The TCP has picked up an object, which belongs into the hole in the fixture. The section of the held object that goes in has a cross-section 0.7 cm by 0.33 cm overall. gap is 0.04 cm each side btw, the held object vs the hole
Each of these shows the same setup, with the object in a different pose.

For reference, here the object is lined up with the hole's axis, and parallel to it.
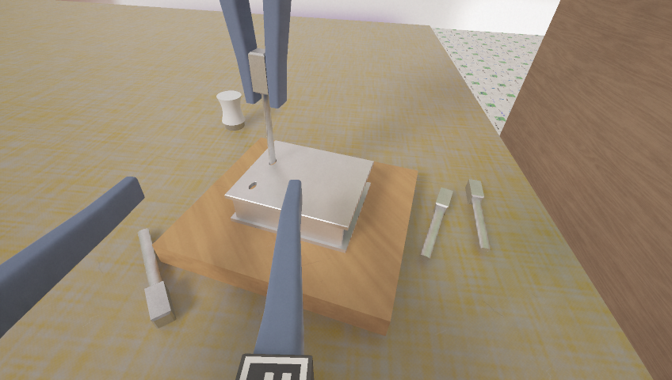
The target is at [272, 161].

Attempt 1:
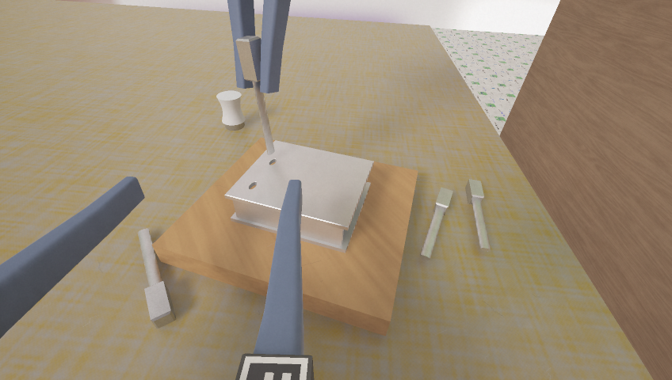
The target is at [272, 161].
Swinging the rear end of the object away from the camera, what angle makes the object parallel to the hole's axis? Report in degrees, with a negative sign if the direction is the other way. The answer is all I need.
-4
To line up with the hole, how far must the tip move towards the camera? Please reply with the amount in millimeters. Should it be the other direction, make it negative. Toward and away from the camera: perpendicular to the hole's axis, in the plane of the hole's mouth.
4
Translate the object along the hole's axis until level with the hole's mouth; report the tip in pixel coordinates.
[272, 159]

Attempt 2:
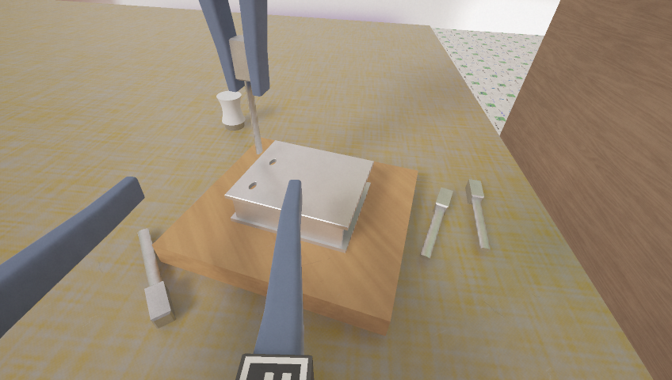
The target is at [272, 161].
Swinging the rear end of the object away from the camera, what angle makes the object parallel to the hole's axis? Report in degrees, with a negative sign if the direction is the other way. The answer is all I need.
-2
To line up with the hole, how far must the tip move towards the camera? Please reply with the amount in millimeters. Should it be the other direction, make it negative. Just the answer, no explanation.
6
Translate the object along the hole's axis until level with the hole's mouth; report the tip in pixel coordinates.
[260, 158]
